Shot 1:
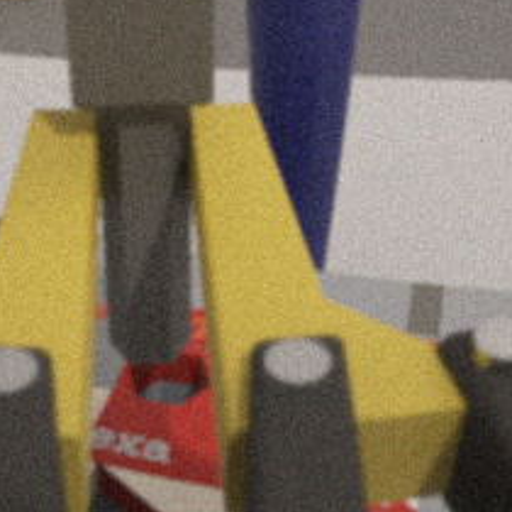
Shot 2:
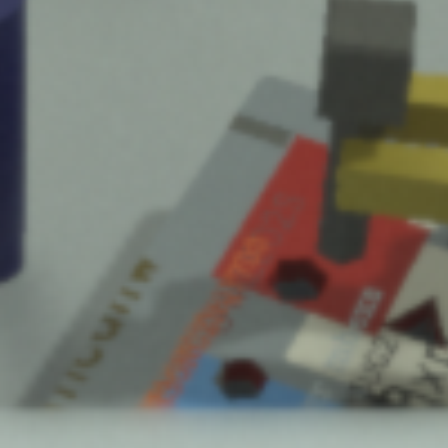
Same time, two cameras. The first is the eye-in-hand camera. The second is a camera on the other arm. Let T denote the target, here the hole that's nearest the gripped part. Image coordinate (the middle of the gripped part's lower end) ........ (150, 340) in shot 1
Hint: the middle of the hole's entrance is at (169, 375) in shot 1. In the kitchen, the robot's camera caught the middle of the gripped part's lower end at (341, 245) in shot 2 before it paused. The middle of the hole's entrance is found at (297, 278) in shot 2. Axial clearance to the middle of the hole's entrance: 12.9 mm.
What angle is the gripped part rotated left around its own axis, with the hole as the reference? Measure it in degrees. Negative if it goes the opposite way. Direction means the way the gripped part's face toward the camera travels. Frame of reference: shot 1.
-19

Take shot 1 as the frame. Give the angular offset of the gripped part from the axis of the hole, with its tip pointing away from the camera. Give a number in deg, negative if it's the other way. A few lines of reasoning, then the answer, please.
If it were straight, the gripped part would be seen about 48° from end-on
It's seen about 48° from end-on
Its top leans 48 - 48 = 0°
Final answer: 0

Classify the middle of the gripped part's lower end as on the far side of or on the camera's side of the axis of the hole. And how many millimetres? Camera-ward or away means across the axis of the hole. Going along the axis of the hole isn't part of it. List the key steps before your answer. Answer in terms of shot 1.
Shot 1: tip at (150, 340), hole at (169, 375)
Shot 2: tip at (341, 245), hole at (297, 278)
Let g be the gap along the axis, d the offset away from shot 1's camera, and s the offset to the right in shot 1
s ≈ -2.3 mm
In shot 1 it looks 4.4 mm out along the axis: 0.72 g + 0.7 d + 0.01 s = 4.4
In shot 2 it looks 7.0 mm across the axis (right is positive): -1.0 d = 7.0
Solving: g = 12.9 mm, d = -7.0 mm
Final answer: camera's side, 7.0 mm
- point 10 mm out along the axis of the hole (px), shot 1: (168, 320)
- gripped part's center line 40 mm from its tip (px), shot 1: (141, 45)
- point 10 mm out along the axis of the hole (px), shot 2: (301, 242)
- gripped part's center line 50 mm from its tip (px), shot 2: (369, 32)
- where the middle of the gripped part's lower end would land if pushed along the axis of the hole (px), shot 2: (334, 292)
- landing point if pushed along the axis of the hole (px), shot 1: (152, 411)
